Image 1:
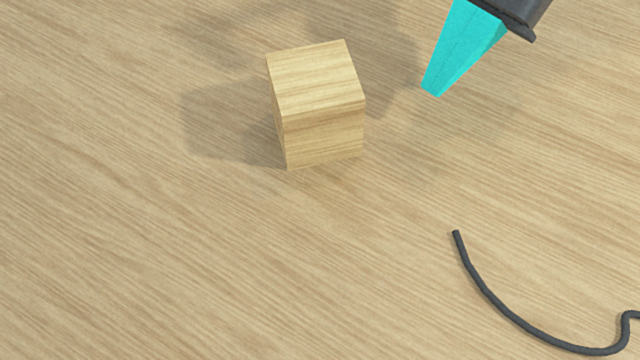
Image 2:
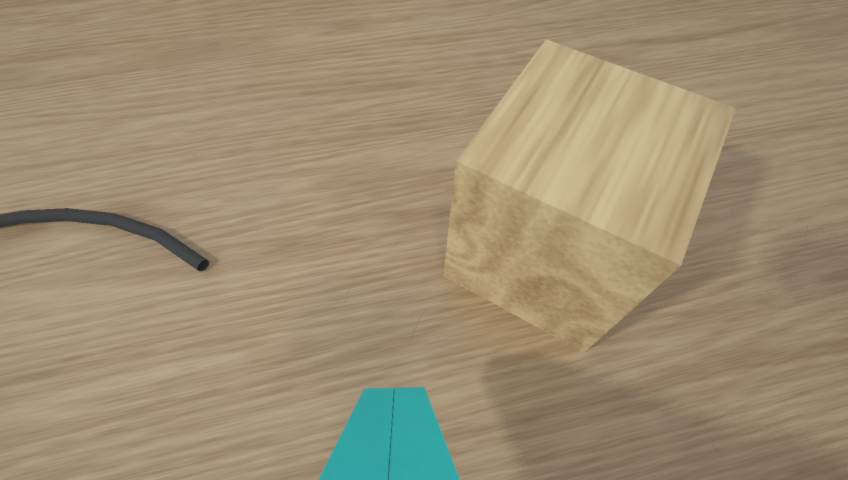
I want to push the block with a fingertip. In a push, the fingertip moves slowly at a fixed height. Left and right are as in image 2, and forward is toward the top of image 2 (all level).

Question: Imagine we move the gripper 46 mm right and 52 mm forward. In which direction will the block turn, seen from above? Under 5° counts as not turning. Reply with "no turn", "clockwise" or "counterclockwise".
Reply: no turn
